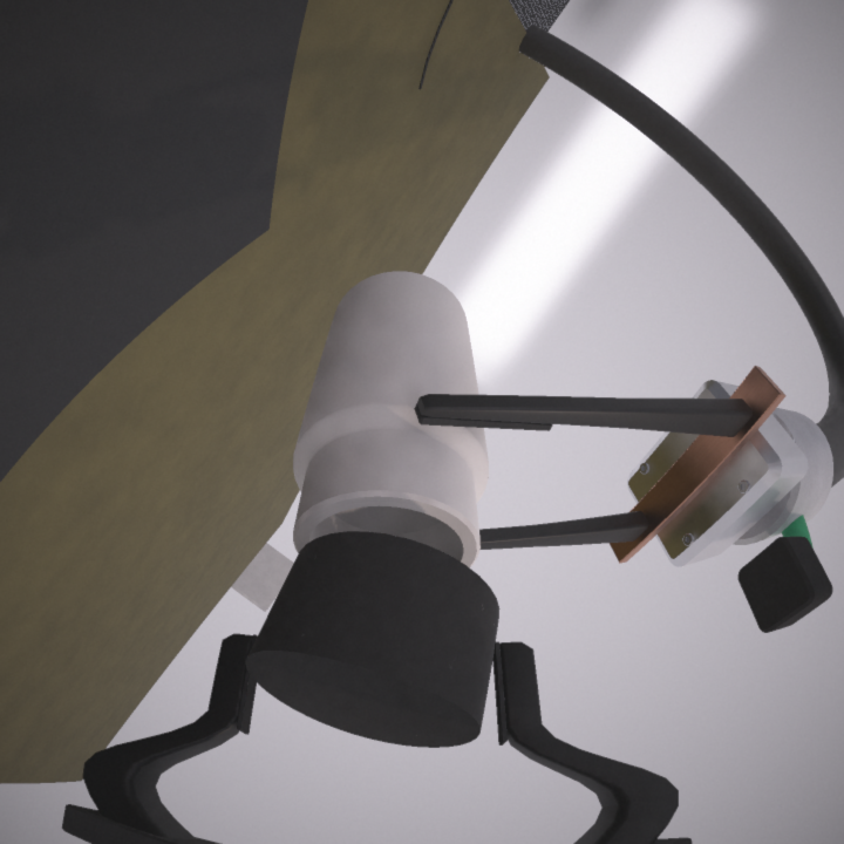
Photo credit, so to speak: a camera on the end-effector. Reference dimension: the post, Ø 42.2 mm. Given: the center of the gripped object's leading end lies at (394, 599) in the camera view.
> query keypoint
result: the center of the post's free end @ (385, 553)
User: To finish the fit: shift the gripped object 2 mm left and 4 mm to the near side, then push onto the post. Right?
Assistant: No. Tilt the gripped object's tail end 13° right and 4° to the far side, pivoting on its leading end. Then make that move, and guide it straight on.
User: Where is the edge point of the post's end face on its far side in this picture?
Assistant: (384, 594)
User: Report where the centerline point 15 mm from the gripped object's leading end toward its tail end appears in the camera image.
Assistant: (375, 658)
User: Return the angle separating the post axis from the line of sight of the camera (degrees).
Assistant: 58
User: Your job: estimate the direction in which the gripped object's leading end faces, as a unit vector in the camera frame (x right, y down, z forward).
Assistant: [0.22, -0.58, 0.78]
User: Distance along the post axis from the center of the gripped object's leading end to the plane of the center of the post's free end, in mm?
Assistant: 9 mm
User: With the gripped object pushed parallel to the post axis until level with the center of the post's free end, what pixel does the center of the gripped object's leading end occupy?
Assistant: (395, 563)
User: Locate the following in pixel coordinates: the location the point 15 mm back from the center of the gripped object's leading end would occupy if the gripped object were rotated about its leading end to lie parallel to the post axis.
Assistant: (391, 663)
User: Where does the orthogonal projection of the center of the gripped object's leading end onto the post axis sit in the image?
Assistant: (383, 590)
